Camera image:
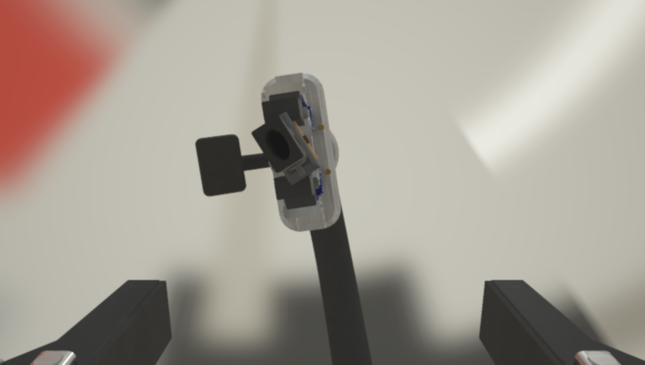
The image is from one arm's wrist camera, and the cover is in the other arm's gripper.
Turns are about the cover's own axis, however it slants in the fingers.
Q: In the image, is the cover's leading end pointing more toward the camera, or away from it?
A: Toward
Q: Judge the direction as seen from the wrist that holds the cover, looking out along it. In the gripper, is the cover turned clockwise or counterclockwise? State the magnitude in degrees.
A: Clockwise, 23.6 degrees
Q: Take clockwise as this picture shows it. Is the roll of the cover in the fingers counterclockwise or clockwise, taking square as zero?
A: Counterclockwise
